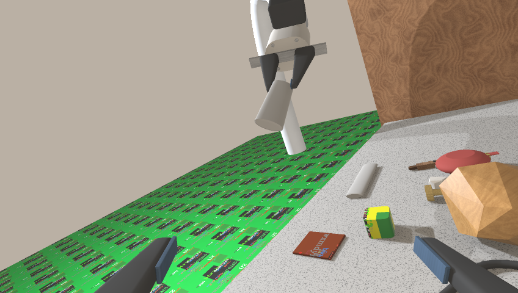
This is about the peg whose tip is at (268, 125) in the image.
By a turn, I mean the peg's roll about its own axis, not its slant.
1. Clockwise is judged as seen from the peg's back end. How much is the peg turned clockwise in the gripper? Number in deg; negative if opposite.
-28
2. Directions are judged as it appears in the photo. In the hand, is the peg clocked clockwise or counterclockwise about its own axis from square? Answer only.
clockwise
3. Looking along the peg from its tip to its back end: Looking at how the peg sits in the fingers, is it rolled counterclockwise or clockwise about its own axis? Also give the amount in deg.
28 degrees clockwise
